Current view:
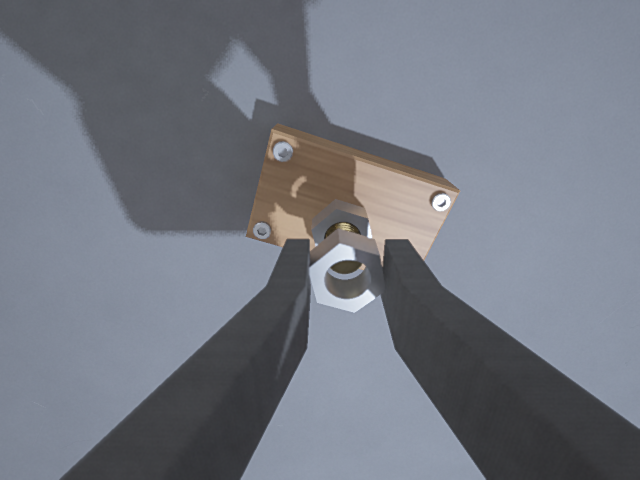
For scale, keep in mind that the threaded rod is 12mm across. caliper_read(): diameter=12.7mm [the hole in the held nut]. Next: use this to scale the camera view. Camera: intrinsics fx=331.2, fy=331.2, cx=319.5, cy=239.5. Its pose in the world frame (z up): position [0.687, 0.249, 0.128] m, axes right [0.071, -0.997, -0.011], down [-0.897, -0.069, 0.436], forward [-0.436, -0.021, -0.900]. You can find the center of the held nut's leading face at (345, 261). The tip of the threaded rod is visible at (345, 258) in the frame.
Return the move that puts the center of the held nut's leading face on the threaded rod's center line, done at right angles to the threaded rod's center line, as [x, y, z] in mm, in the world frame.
[0.0, 0.0, 0.0]
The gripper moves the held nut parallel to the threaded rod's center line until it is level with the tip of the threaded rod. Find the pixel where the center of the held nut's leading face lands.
(344, 258)
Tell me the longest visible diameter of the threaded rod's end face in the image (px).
38
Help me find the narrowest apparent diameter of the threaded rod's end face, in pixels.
33
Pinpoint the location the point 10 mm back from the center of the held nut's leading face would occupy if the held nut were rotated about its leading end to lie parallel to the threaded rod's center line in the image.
(347, 279)
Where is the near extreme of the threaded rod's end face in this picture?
(343, 241)
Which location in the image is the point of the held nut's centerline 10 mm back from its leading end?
(347, 279)
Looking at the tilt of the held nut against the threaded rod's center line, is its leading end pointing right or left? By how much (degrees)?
0°
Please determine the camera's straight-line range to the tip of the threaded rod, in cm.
10.0 cm
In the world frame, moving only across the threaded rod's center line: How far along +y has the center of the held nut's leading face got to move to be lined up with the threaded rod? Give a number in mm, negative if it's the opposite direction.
0
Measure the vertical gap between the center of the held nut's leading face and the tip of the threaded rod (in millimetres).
2
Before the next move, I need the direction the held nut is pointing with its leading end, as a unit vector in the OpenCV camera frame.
[0.01, -0.43, 0.90]
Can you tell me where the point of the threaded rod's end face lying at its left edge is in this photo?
(326, 260)
